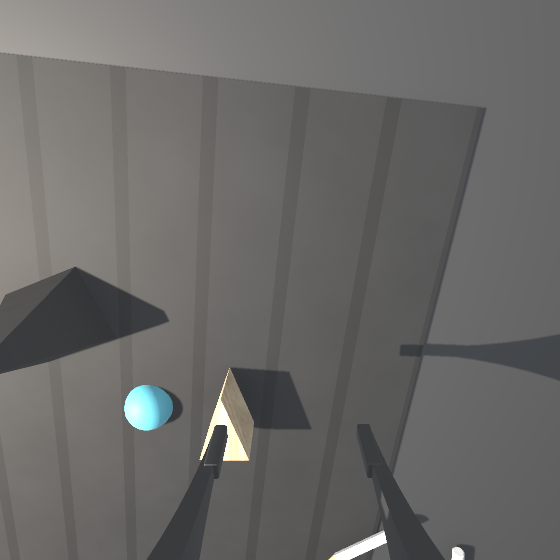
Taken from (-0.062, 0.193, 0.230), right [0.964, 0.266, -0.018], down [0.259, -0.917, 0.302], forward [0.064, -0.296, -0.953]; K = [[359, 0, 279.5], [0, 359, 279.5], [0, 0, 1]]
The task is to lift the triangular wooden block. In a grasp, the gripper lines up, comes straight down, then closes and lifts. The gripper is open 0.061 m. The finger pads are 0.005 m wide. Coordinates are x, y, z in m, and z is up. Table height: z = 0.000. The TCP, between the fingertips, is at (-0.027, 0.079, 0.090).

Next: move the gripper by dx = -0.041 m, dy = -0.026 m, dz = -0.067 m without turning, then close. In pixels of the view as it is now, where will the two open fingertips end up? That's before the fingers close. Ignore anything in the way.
(174, 377) and (266, 376)

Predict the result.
The fingers miss it, and close on air.
